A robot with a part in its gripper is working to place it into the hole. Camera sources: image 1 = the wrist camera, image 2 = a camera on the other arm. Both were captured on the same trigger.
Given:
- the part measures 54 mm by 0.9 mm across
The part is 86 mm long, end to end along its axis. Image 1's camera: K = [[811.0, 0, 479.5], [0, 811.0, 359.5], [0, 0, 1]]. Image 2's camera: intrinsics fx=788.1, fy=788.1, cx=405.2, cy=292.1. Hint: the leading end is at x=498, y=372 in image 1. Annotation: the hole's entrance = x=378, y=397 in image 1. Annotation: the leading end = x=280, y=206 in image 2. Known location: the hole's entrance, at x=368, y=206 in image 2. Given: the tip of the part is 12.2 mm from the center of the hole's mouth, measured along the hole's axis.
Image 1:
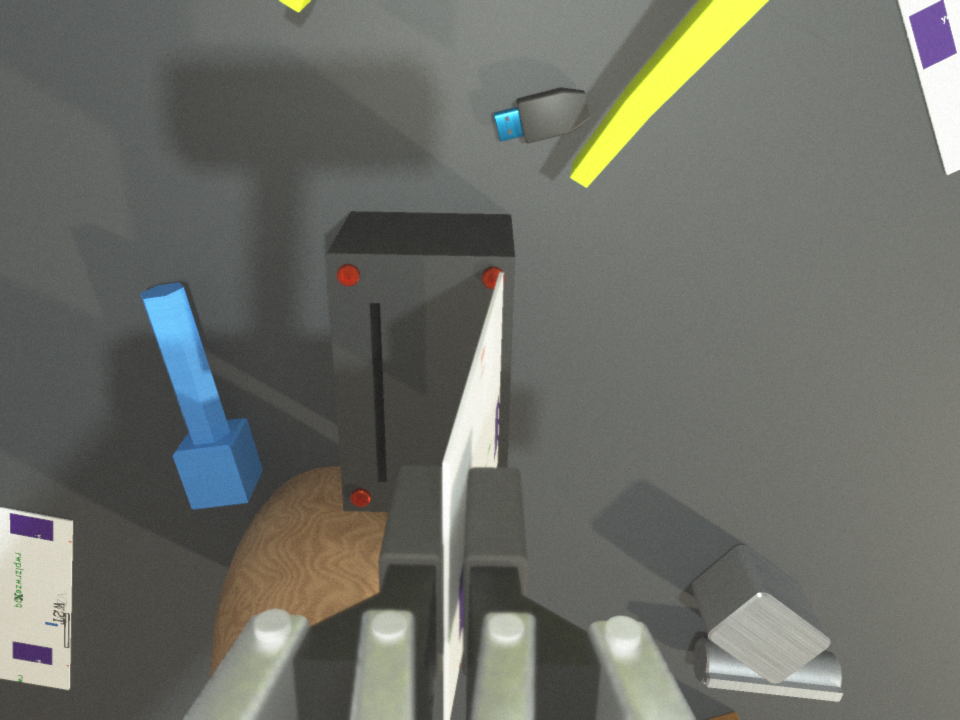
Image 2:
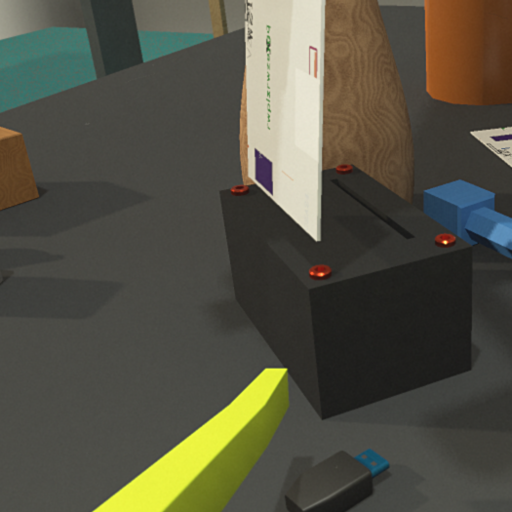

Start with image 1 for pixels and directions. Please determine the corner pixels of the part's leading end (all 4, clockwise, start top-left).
x=499, y=277, x=503, y=277, x=497, y=458, x=494, y=457
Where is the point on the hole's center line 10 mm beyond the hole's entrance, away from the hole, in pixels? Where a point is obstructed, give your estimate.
x=374, y=414
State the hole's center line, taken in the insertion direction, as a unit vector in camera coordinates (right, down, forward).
[0.01, -0.43, 0.90]
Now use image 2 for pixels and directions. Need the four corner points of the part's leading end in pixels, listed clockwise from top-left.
x=249, y=178, x=252, y=177, x=317, y=239, x=314, y=239
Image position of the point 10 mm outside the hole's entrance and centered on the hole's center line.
x=367, y=175
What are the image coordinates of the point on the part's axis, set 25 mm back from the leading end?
x=280, y=114
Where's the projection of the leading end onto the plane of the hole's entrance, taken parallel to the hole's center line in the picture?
x=285, y=246
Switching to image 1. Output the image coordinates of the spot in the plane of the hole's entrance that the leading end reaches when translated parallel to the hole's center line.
x=498, y=352
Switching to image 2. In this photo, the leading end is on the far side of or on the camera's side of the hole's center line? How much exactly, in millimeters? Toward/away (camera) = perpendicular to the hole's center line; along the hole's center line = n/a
25.1 mm to the camera's side
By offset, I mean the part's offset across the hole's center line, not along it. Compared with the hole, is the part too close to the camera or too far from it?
Too close
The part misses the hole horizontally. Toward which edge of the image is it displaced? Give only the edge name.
left
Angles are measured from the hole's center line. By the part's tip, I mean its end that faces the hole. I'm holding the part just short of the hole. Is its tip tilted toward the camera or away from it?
Toward the camera.
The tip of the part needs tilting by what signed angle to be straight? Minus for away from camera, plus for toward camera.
-2.2°
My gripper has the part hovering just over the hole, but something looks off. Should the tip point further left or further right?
Further right.
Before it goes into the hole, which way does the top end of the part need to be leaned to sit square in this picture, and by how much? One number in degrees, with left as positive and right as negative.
5.9°
